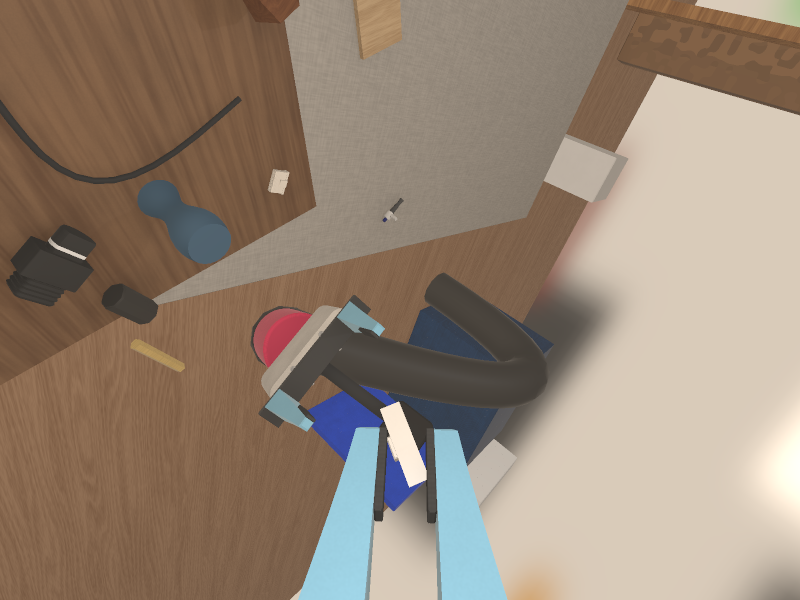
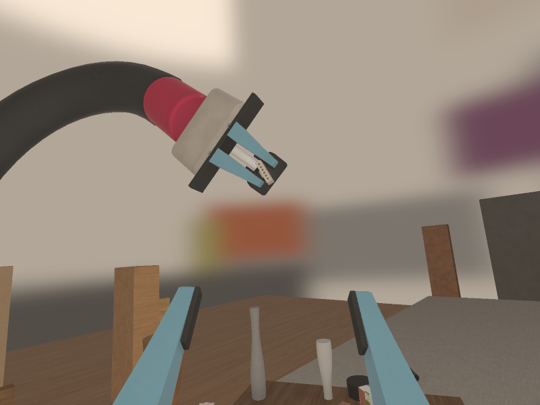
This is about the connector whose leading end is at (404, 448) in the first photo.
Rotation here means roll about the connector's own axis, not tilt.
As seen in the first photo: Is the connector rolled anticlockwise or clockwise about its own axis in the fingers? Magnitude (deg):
Anticlockwise, 23°
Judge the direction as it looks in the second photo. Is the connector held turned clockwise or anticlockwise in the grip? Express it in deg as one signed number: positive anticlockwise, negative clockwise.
-23
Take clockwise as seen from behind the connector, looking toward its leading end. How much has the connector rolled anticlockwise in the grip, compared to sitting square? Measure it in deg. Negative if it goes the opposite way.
23
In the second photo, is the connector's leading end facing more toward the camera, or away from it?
Toward
